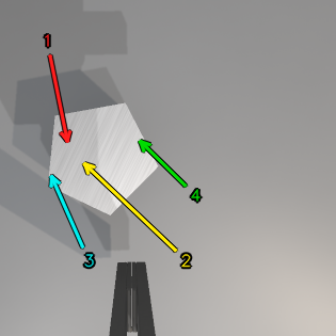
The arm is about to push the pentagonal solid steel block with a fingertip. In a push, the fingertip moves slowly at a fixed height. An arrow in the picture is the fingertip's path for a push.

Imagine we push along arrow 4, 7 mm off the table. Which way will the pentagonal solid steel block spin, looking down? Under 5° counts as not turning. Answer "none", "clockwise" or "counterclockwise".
counterclockwise
